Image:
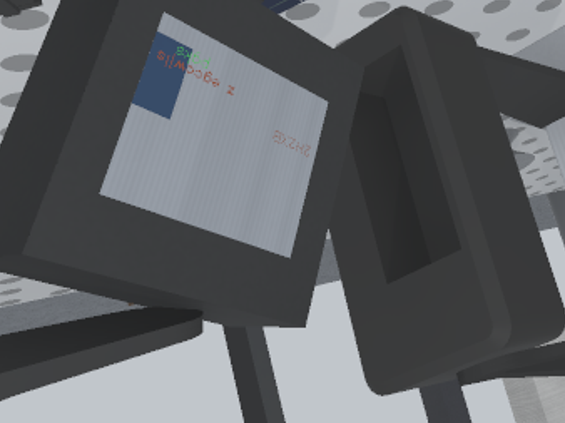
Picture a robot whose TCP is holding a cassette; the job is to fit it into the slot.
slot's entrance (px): (394, 161)
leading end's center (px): (299, 193)
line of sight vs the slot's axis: 40 degrees
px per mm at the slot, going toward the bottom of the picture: 5.8
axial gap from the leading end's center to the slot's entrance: 24.7 mm
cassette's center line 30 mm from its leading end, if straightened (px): (97, 176)
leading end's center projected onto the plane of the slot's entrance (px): (408, 203)

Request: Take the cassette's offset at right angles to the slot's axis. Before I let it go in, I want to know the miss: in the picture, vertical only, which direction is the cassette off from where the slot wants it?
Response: Down

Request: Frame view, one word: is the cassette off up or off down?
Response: down

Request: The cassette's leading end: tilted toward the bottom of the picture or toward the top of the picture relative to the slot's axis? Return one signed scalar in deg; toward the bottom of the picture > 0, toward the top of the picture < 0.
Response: 14

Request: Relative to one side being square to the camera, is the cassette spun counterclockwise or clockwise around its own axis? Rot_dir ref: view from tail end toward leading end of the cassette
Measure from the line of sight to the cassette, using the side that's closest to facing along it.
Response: counterclockwise

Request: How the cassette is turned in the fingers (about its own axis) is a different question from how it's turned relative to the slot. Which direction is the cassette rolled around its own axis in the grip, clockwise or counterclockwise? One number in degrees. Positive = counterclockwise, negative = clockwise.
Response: 8

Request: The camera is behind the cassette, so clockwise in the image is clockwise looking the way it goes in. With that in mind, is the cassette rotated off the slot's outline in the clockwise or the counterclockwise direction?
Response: It's rotated off in the clockwise direction.

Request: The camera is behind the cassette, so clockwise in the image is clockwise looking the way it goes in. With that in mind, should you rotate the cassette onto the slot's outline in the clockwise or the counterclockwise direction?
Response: Rotate it in the counterclockwise direction.

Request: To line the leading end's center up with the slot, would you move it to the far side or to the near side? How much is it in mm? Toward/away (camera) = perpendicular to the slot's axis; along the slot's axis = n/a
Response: far side, 4.4 mm

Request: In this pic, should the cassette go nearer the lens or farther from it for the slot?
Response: Farther

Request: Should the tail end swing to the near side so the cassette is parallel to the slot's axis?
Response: yes
